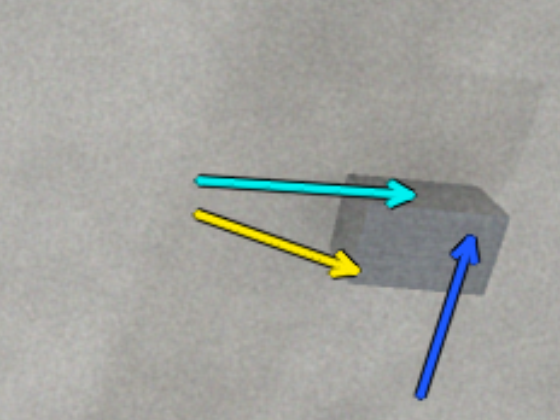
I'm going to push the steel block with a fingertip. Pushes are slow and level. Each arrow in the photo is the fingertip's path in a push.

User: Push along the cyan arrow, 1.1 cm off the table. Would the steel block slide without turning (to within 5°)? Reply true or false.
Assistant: false
